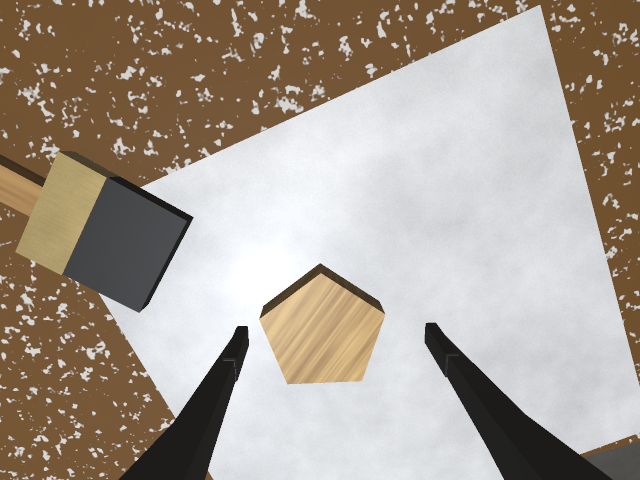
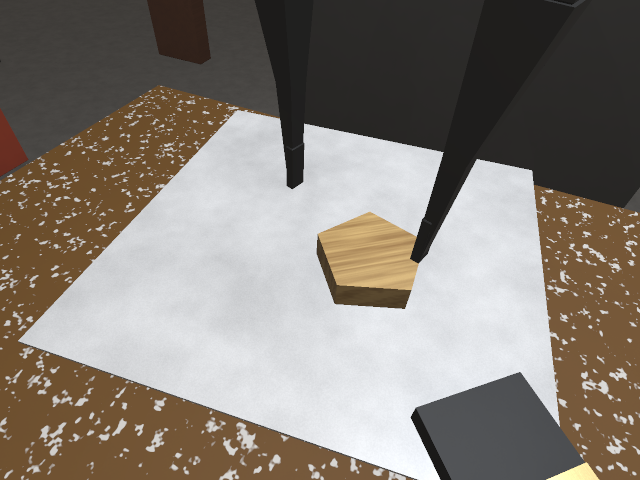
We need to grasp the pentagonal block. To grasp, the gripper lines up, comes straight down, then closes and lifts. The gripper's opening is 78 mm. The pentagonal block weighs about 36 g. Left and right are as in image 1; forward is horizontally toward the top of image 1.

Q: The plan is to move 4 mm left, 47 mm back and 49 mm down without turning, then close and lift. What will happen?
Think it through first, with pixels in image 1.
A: Open fingertips: [259, 367] and [388, 364]
Their height above the table: 8 mm
Way in: clear.
The fingers overlap it by 11 mm from their tips.
Width at the pads: 47 mm
Once gripped, the pads press on it about 20° from head-on.
Weight: about 36 g
Center of mass: [322, 328], 25 mm horizontally from the middle of where it's gripped
The pads can hold that.
Answer: It's held firmly, and lifts cleanly.

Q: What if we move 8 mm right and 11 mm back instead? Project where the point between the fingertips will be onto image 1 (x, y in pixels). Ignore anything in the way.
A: [353, 355]

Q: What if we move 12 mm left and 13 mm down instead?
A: [310, 321]

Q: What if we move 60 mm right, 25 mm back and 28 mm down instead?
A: [444, 351]

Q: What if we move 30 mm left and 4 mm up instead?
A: [267, 339]

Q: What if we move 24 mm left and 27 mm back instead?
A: [284, 388]

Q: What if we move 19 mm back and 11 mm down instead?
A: [335, 360]

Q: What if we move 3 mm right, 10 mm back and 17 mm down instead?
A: [339, 336]
